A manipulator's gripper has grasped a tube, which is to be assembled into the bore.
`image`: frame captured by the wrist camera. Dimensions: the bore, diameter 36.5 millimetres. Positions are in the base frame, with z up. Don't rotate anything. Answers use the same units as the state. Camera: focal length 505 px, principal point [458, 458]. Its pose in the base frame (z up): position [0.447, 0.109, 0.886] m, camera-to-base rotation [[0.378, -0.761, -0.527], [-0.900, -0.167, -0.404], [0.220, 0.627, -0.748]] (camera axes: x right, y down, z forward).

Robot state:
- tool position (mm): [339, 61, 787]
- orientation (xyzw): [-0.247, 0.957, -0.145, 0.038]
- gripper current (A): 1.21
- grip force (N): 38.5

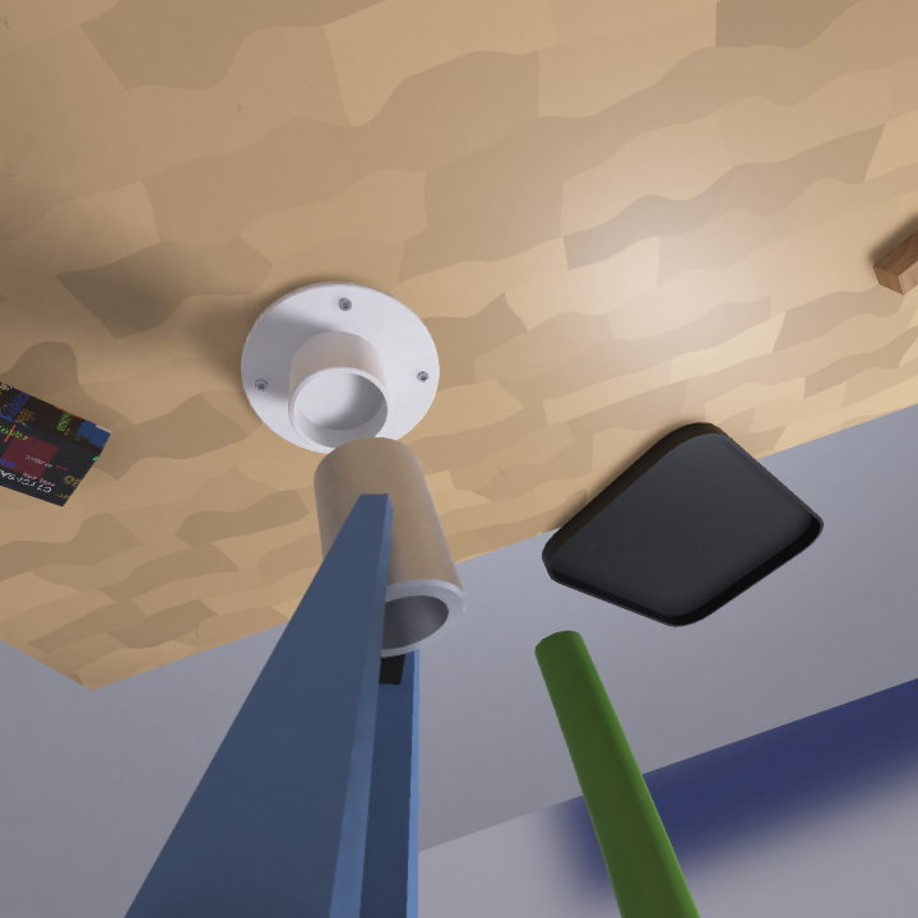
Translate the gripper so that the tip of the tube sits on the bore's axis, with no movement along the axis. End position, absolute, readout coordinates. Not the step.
[336, 67, 787]
